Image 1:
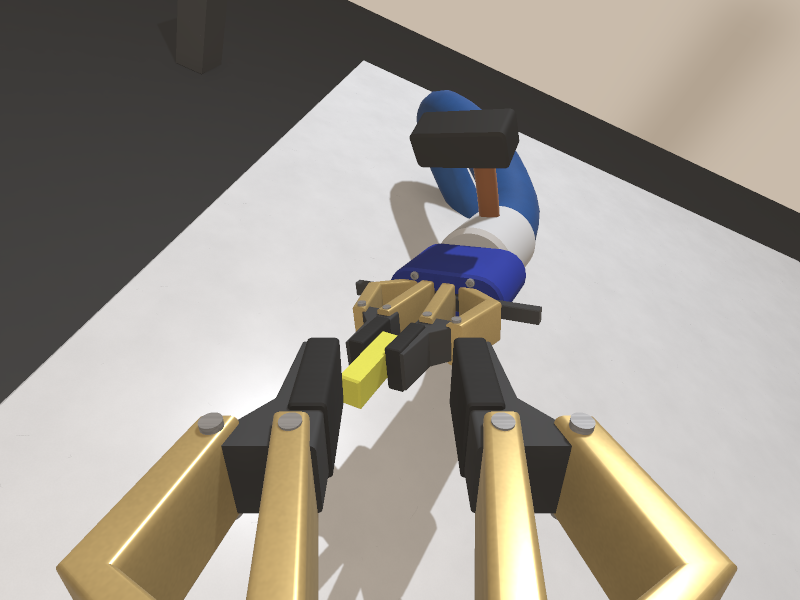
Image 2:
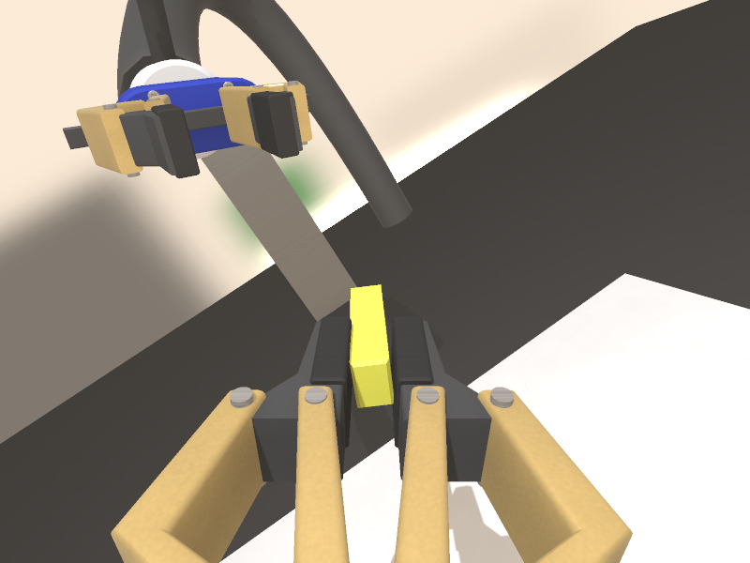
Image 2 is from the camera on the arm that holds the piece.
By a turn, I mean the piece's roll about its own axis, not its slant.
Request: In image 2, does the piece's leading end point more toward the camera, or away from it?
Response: Away
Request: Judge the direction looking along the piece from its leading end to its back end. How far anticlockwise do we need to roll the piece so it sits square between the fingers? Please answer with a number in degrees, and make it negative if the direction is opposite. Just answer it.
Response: 7
